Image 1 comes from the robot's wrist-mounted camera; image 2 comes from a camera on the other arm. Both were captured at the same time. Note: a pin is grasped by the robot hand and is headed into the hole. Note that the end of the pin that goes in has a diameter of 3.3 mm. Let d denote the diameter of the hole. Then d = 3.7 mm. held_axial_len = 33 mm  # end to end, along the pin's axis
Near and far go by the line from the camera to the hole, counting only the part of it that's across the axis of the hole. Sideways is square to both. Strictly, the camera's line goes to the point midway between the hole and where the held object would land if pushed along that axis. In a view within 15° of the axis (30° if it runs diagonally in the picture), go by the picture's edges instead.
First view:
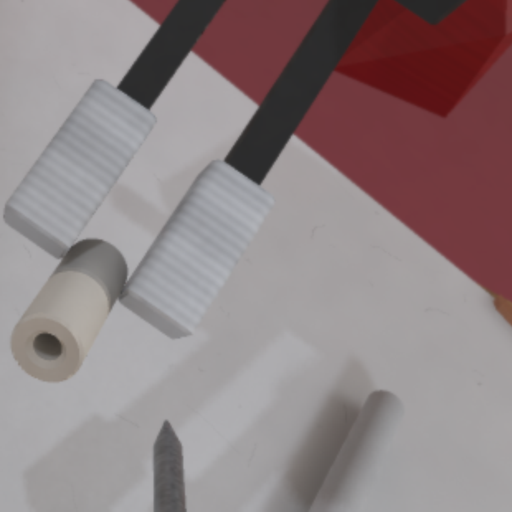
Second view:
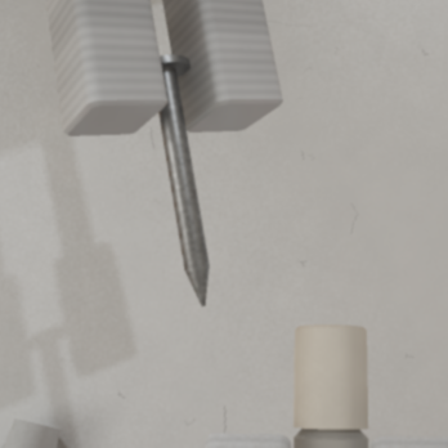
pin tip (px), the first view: (166, 421)
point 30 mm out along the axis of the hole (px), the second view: (330, 108)
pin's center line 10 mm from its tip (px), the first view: (168, 478)
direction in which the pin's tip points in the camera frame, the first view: [0.03, -0.32, 0.95]
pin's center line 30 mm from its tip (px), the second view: (166, 84)
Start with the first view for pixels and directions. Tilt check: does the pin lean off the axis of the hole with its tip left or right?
left
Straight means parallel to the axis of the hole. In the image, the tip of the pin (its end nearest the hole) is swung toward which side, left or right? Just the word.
left
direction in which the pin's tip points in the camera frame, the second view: [0.19, 0.96, -0.22]
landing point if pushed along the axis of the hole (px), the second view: (202, 323)
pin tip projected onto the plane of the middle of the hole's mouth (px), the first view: (170, 411)
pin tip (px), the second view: (203, 306)
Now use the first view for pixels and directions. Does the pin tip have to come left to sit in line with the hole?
yes
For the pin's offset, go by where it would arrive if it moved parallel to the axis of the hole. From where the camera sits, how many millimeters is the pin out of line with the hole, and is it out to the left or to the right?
16.4 mm, to the right
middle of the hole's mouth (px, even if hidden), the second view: (330, 327)
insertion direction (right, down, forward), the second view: [-0.01, 0.95, -0.31]
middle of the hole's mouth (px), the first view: (45, 349)
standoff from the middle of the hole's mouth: 2.2 mm
